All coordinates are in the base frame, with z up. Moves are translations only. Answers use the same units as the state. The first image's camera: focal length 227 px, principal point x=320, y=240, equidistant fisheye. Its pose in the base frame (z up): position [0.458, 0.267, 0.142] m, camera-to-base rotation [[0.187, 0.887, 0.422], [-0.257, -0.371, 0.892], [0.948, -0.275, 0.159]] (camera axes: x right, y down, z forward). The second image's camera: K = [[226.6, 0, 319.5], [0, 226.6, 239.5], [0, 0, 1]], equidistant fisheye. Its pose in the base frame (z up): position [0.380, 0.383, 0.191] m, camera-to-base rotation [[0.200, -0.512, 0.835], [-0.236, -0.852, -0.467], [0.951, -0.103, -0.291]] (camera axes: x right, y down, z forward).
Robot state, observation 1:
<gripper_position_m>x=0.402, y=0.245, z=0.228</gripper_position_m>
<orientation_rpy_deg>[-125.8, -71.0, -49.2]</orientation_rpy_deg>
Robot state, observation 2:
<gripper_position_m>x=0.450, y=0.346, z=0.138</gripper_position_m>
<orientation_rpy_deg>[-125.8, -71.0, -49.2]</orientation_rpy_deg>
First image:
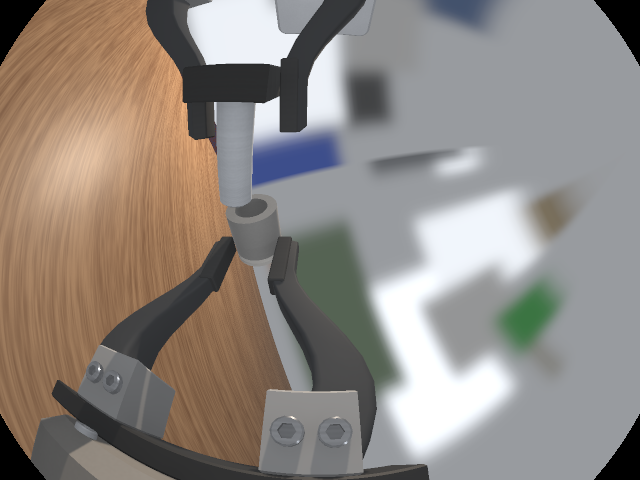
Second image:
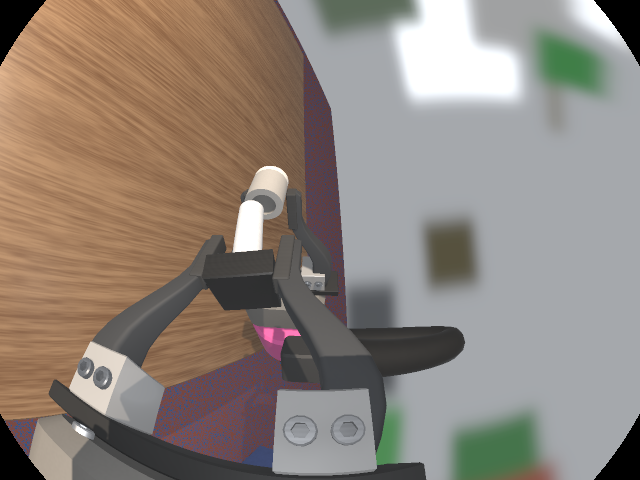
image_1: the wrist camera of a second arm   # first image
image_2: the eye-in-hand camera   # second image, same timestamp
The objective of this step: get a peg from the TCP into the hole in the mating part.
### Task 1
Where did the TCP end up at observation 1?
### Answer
x=0.402, y=0.245, z=0.228
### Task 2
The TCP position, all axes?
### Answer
x=0.450, y=0.346, z=0.138
